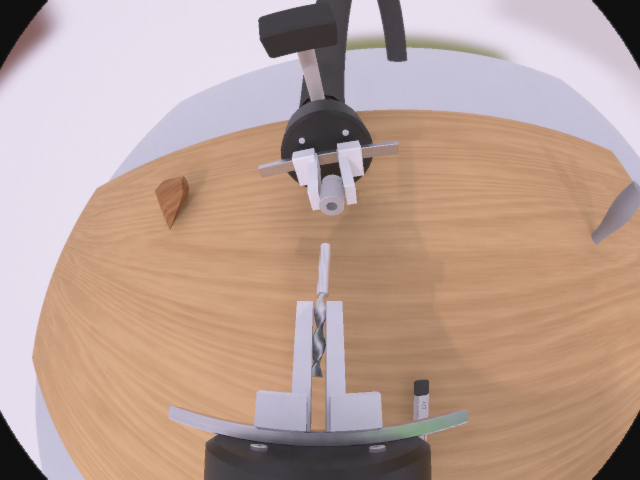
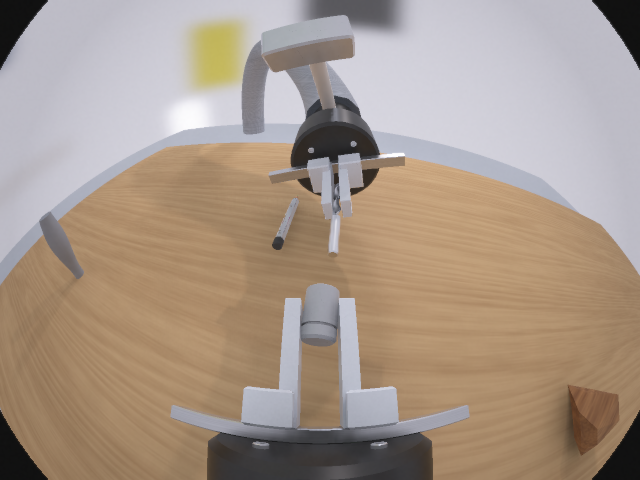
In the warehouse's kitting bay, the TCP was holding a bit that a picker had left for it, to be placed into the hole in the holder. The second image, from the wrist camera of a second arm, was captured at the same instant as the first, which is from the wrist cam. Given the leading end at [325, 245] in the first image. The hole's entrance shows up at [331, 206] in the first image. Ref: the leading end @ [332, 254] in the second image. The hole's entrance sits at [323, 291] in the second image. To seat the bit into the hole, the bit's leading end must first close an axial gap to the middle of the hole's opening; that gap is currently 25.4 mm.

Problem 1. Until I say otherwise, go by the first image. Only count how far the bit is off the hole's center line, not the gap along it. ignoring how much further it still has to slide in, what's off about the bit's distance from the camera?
it's too far
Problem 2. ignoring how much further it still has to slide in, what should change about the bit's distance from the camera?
make it closer
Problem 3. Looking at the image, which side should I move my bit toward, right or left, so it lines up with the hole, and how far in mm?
Right, 1.9 mm
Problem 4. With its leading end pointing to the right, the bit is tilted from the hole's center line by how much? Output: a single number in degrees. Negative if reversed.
0
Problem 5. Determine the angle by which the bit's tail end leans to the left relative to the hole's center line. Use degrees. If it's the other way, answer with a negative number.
0
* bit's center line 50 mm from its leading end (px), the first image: [318, 339]
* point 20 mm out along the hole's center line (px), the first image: [330, 231]
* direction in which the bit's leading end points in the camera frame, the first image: [0.07, -0.75, 0.65]
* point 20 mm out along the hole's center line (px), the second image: [326, 256]
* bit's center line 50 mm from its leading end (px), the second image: [337, 197]
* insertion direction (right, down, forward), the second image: [-0.10, 0.74, -0.66]
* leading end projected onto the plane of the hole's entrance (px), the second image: [329, 297]
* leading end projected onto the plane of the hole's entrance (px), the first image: [328, 213]
